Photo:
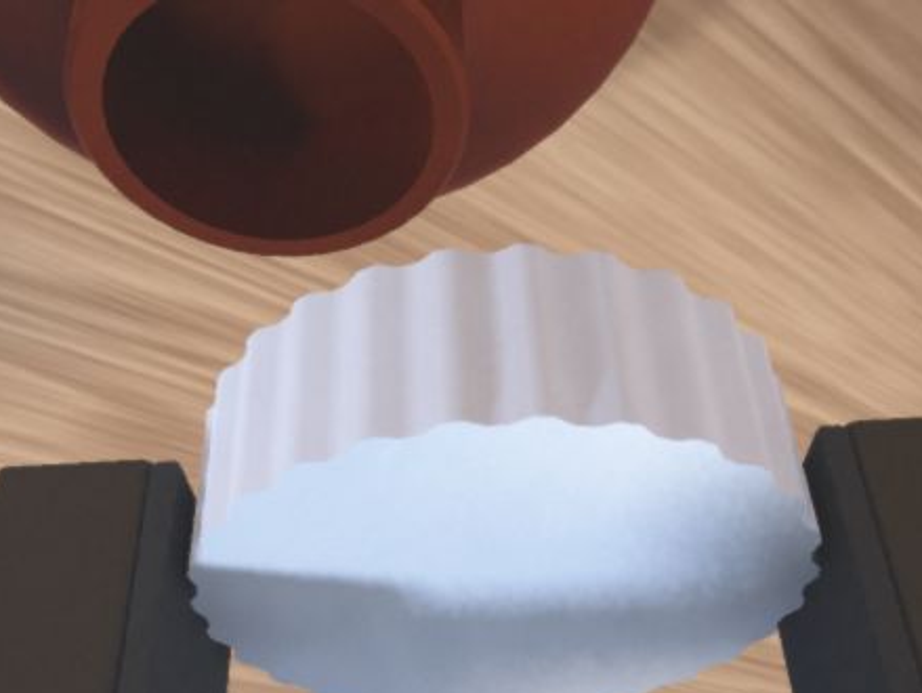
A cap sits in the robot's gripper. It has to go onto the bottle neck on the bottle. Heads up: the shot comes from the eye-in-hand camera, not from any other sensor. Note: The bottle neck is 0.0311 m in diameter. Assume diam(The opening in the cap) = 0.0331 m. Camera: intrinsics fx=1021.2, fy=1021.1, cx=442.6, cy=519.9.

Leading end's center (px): (492, 456)
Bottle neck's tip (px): (272, 127)
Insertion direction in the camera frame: [-0.04, -0.89, 0.45]
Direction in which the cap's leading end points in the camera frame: [-0.03, -0.85, 0.53]
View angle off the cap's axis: 55°
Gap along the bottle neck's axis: 30.0 mm
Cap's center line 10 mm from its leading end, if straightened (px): (502, 596)
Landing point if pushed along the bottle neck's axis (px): (467, 129)
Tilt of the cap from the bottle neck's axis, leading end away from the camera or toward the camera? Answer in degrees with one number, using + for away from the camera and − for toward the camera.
5
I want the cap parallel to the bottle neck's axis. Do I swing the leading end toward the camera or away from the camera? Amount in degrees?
5° toward
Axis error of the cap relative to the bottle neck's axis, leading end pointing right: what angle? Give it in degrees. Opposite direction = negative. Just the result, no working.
1
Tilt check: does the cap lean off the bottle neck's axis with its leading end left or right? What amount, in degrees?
1° right
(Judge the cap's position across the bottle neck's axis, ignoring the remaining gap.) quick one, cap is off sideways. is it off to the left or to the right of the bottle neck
to the right
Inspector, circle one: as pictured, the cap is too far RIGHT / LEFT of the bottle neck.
Right
